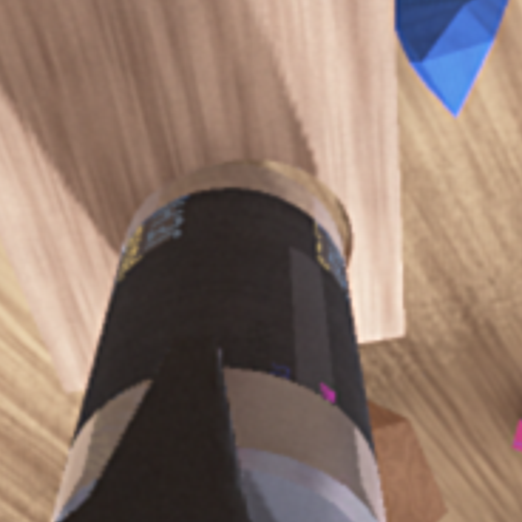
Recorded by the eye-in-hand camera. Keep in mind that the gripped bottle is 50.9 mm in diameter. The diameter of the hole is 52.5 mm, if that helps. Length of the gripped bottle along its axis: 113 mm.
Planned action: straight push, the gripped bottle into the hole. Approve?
No. Tilt the gripped bottle's back end 4.7° to the right and 12.8° away from the viewer, pivoting on its leading end. Shift the gripped bottle 3 mm to the right and 3 mm away from the viewer. Then guide it straight in.
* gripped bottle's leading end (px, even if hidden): [233, 264]
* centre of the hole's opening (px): [244, 253]
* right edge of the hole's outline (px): [352, 238]
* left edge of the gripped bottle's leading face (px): [133, 274]
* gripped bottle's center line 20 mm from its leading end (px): [231, 308]
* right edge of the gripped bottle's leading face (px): [334, 254]
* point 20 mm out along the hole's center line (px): [252, 310]
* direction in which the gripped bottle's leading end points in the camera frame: [0.00, -0.57, 0.82]
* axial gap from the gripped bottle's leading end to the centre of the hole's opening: 7 mm
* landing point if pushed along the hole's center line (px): [231, 246]
